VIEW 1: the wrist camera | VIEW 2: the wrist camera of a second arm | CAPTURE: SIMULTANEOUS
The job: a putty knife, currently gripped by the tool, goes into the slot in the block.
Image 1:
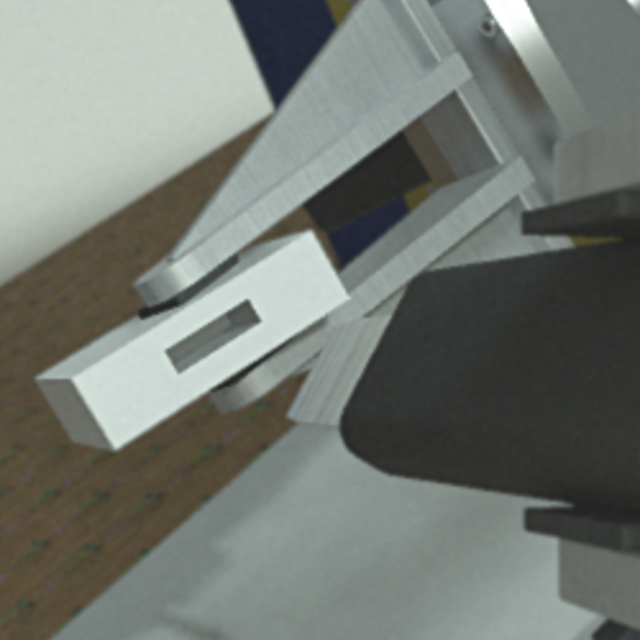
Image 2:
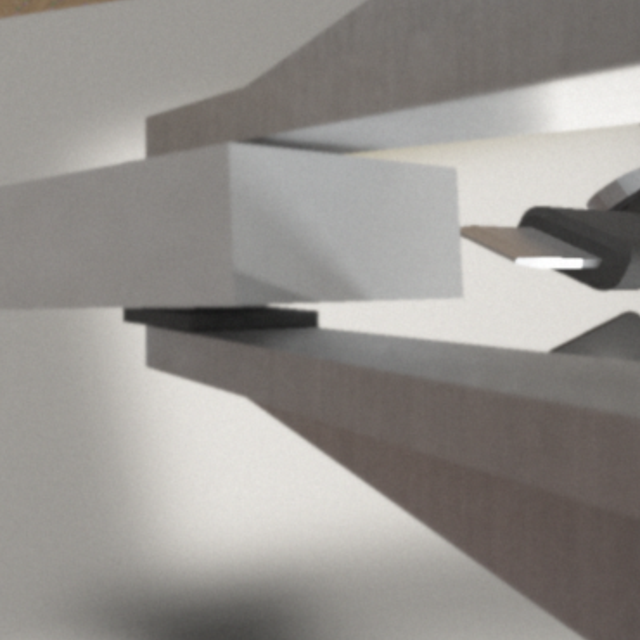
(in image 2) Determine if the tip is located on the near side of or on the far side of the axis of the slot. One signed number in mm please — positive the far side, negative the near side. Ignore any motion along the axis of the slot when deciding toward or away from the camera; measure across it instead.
9
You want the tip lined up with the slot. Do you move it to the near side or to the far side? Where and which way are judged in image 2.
Near side
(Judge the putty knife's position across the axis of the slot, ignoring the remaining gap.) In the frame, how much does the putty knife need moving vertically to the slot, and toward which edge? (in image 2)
2 mm, toward the bottom edge
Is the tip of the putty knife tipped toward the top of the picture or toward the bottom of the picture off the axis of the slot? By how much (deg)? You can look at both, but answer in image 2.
0 deg
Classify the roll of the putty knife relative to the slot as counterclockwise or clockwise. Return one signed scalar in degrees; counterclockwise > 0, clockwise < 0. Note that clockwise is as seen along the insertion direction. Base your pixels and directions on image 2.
29
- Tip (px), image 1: (312, 373)
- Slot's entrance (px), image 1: (213, 336)
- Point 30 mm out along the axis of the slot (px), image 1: (266, 331)
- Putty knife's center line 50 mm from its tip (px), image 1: (485, 372)
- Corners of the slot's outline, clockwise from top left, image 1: (163, 350), (248, 297), (262, 321), (178, 374)
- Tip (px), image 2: (483, 244)
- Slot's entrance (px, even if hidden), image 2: (276, 250)
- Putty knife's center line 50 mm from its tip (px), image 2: (607, 248)
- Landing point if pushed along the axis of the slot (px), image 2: (223, 237)
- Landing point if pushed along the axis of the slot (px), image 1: (177, 374)
